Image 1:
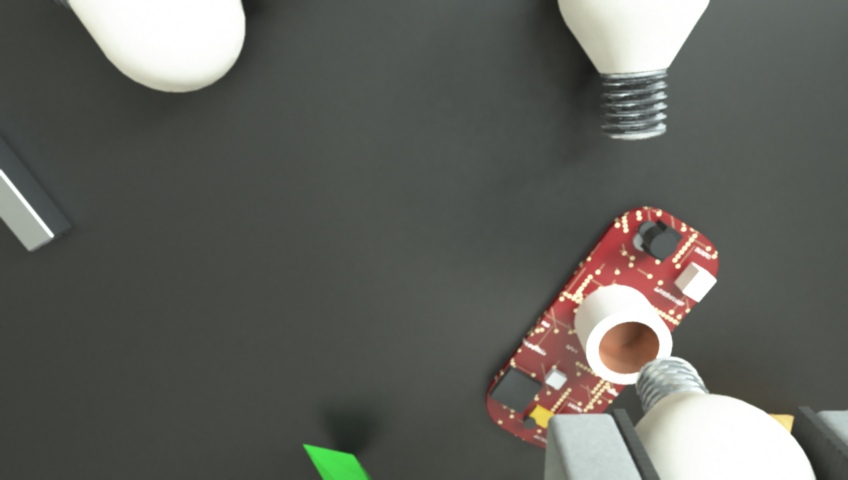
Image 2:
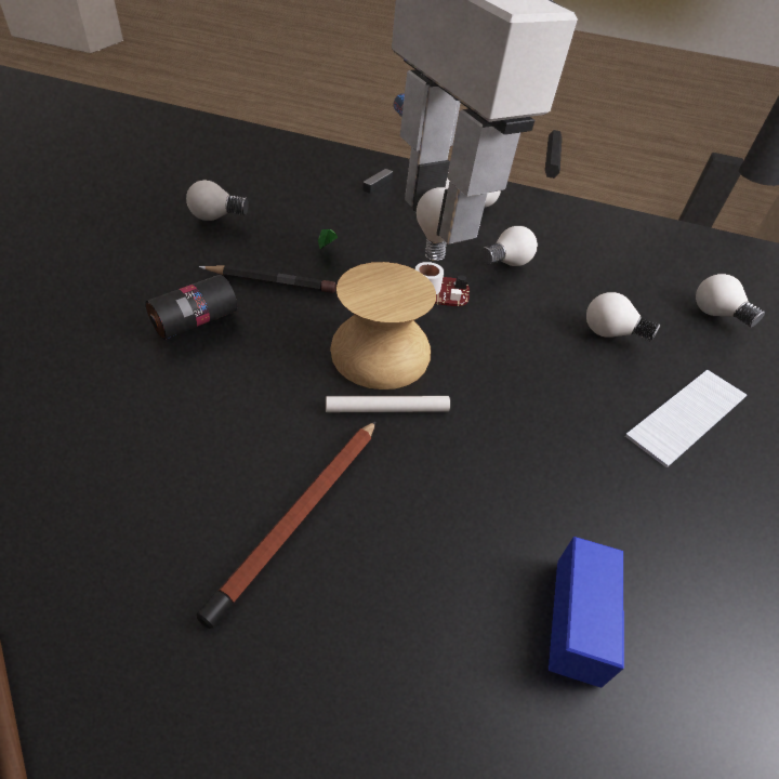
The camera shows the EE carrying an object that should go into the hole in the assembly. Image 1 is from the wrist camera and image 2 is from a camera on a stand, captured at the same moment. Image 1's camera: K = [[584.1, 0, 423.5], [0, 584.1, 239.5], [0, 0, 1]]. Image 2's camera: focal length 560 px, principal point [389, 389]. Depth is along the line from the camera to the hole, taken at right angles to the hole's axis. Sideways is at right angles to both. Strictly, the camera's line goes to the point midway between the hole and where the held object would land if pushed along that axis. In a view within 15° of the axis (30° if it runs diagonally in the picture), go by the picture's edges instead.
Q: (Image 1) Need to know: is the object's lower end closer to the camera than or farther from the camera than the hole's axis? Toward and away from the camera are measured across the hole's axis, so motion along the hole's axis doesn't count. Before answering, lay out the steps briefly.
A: Image 1: leading end at [666, 381], hole at [628, 348]
Image 2: leading end at [435, 256], hole at [429, 270]
Let g be the gap along the axis, d the offset away from image 1's camera, and s the offset to the right in image 1
s ≈ 3.4 mm
In image 1 it looks 10.0 mm out along the axis: 0.56 g + 0.83 d - 0.02 s = 10.0
In image 2 it looks 10.1 mm out along the axis: 0.83 g - 0.51 d - 0.21 s = 10.1
Solving: g = 14.5 mm, d = 2.4 mm
Answer: Farther

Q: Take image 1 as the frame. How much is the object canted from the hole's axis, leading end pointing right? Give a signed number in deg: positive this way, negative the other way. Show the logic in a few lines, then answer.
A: Leading end at [666, 381]
20 mm back along its center line: [692, 439]
If it were straight, that would be at [702, 439]
The difference has a component of 8.0 px left
At about 5.32 px/mm, that's 8.0 / 5.32 = 1.5 mm
Its back end leans asin(1.5 / 20) = 4° that way, so its leading end points right
Answer: 4
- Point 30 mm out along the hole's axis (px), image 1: [672, 424]
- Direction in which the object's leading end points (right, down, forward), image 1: [0.13, -0.34, 0.93]
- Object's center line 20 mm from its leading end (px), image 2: [437, 229]
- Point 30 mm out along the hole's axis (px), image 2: [435, 233]
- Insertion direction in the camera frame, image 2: [-0.08, 0.69, 0.72]
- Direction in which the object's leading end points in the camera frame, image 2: [-0.04, 0.74, 0.67]
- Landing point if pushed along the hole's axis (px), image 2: [432, 273]
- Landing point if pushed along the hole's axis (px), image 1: [645, 349]

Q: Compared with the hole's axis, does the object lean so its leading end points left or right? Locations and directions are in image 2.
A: Right

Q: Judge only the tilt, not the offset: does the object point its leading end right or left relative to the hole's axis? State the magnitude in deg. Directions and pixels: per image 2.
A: 3 deg right
